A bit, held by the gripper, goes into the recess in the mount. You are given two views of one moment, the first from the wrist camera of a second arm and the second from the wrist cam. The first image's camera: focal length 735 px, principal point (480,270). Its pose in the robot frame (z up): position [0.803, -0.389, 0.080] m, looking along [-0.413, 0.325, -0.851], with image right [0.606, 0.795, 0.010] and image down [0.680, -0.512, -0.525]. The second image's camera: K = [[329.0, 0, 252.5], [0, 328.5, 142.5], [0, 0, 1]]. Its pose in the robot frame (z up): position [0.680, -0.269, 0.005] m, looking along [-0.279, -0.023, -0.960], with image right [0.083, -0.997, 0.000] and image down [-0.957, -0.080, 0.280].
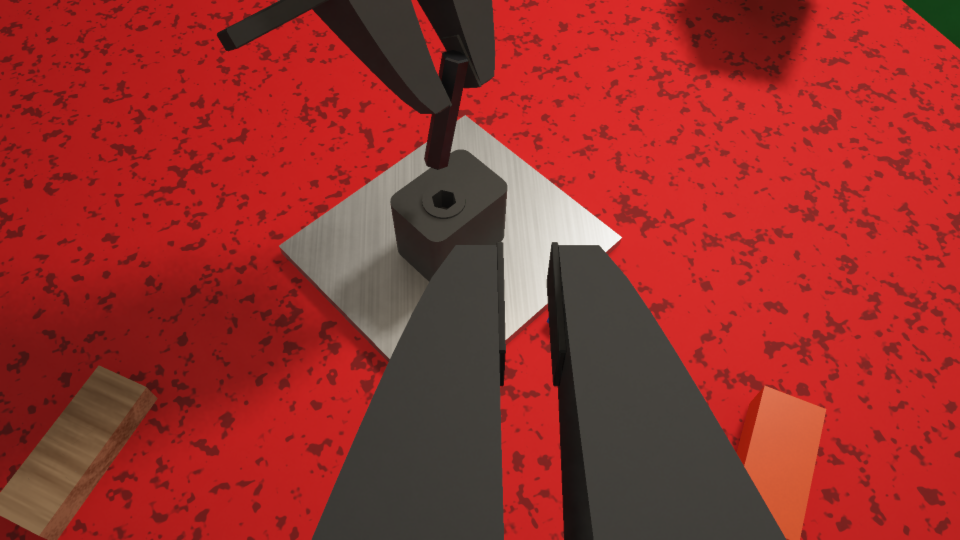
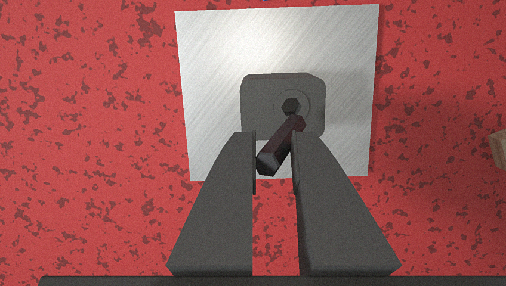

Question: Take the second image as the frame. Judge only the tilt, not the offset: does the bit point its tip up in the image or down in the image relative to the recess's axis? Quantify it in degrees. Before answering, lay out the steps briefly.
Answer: Tip at (296,123)
30 mm back along its center line: (277,148)
If it were straight, that would be at (306,142)
The difference has a component of 7.8 px down in the image
At about 2.68 px/mm, that's 7.8 / 2.68 = 2.9 mm
Its back end leans asin(2.9 / 30) = 6° that way, so its tip points up in the image
Final answer: Up, 6°

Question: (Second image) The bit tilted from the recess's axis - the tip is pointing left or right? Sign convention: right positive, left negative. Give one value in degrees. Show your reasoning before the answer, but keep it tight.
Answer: Tip at (296,123)
30 mm back along its center line: (277,148)
If it were straight, that would be at (306,142)
The difference has a component of 28.2 px left
At about 2.8 px/mm, that's 28.2 / 2.8 = 10.1 mm
Its back end leans asin(10.1 / 30) = 20° that way, so its tip points right
Final answer: 20

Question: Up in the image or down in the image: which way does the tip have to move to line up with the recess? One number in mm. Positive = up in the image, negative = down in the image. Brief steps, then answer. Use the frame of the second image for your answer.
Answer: Tip at (296,123), recess at (291,107)
Gap along the axis ≈ 18.8 mm
Pushed straight in, it lands at (291,115)
Its miss has a component of 7.7 px down in the image
Scale that way ≈ 2.0 px/mm
Offset = 7.7 / 2.0 = 3.8 mm
Final answer: 3.8
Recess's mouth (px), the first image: (443,199)
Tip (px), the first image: (435,163)
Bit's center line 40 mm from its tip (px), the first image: (453,67)
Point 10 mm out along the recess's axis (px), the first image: (443,184)
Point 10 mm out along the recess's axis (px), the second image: (293,111)
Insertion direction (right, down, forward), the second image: [0.00, -0.28, 0.96]
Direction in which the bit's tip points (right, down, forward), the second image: [0.34, -0.36, 0.87]
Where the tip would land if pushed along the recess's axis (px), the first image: (437,194)

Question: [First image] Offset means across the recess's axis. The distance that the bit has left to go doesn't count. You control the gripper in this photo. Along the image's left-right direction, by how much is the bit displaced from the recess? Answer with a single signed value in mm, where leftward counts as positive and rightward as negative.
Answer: +2.4 mm

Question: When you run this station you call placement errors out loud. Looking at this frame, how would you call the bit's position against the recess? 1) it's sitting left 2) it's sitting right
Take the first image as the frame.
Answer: 1

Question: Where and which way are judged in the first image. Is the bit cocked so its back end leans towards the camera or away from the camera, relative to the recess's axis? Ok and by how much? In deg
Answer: Away, 17°

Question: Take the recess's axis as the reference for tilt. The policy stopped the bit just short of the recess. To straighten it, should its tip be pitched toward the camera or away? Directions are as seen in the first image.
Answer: Its tip should be pitched away from the camera.

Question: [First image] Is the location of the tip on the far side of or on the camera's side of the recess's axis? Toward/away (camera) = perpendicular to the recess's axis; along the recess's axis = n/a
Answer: Far side

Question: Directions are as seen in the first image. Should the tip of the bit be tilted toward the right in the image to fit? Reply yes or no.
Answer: yes
